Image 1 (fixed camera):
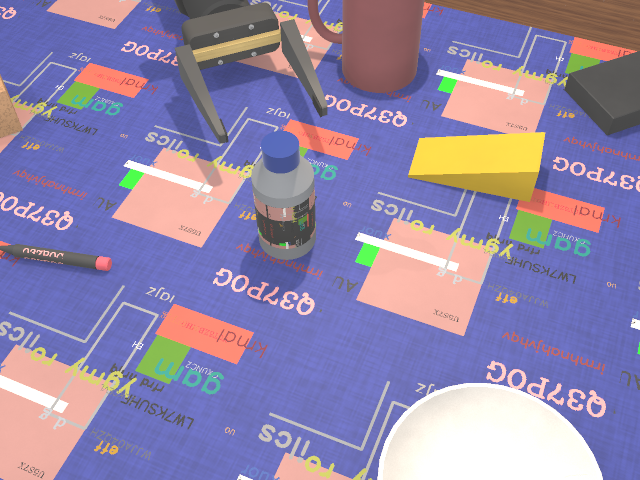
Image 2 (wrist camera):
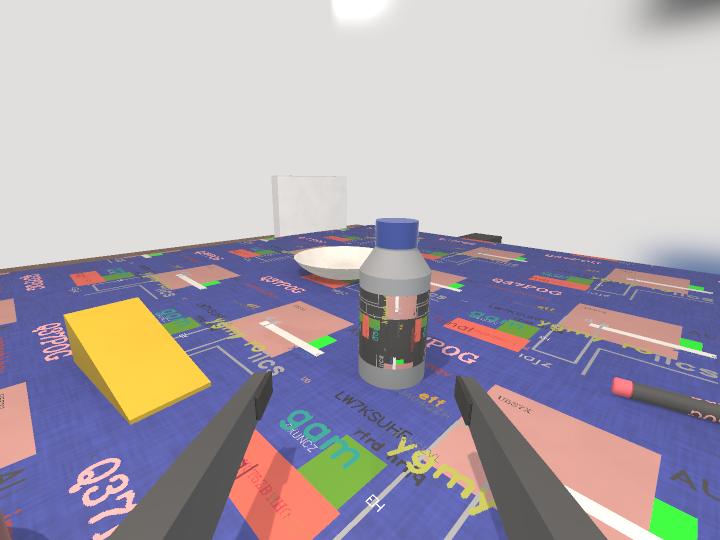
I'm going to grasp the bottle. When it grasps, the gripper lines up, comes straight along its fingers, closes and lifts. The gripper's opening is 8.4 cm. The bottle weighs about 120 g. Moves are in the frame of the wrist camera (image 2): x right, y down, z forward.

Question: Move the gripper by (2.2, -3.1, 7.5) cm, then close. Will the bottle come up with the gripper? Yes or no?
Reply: Yes
